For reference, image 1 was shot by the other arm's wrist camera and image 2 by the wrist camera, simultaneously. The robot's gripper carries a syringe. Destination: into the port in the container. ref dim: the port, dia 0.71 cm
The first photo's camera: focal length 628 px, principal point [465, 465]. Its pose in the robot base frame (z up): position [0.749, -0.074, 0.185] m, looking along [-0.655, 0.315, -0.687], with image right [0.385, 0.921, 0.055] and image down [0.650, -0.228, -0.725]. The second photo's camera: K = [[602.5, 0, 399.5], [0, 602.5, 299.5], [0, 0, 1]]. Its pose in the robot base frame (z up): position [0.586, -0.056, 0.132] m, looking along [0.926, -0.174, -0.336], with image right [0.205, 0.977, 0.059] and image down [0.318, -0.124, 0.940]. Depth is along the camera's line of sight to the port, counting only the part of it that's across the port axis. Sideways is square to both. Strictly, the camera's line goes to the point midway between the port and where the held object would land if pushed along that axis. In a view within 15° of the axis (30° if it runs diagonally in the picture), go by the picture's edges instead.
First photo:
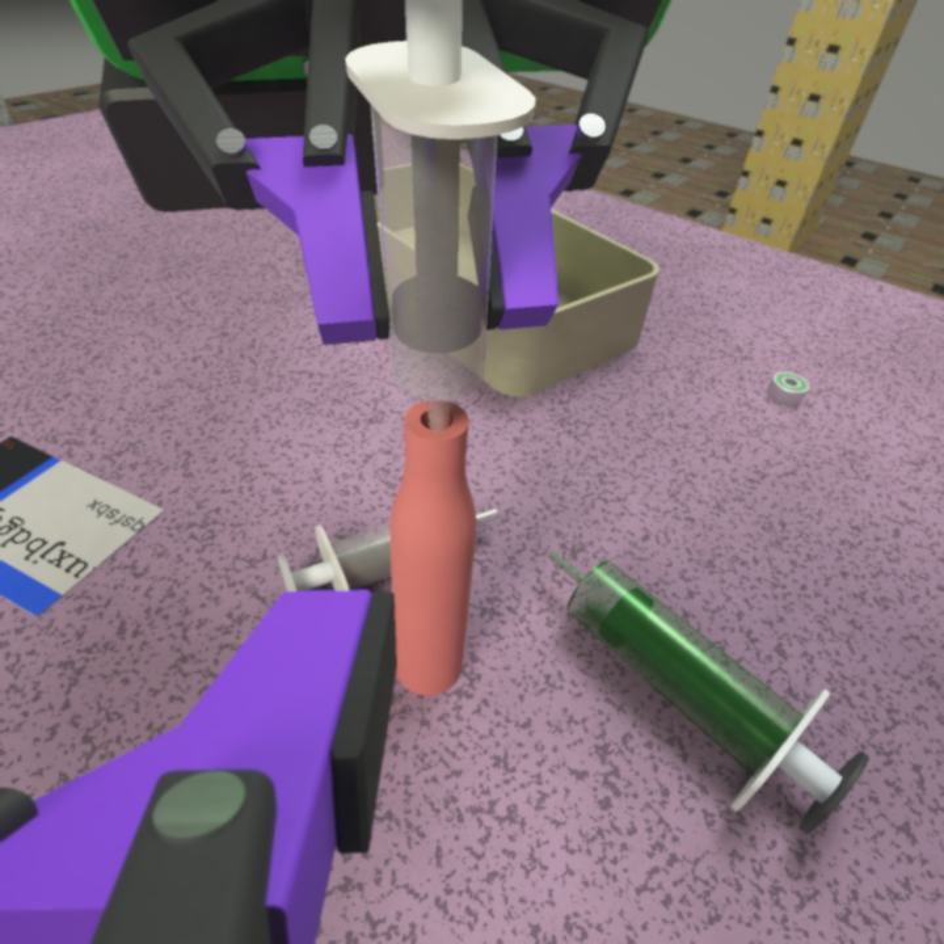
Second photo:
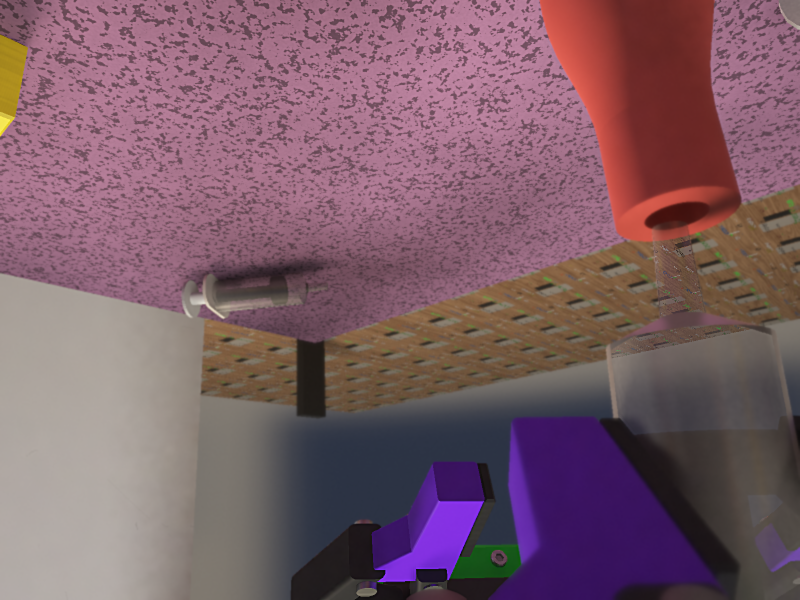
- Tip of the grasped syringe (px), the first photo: [439, 425]
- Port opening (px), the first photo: [436, 419]
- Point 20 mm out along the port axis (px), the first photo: [439, 336]
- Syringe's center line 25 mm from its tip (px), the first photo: [437, 323]
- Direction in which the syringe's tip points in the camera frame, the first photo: [-0.02, 0.68, 0.73]
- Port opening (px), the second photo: [676, 216]
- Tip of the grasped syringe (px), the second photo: [669, 227]
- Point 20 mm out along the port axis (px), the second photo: [717, 386]
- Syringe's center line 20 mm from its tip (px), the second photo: [694, 395]
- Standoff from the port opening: 0 mm
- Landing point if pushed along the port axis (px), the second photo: [668, 225]
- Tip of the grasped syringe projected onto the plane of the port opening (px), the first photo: [439, 426]
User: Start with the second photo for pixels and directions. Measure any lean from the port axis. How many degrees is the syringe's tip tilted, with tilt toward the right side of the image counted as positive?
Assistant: 4°
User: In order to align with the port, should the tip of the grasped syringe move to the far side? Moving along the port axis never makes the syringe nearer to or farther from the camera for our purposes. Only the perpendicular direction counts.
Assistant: No
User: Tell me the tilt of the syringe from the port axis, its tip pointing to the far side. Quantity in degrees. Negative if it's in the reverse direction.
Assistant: -2
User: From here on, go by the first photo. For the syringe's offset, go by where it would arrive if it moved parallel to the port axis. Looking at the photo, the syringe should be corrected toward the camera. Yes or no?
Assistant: No
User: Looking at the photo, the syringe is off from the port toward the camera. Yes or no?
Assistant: Yes
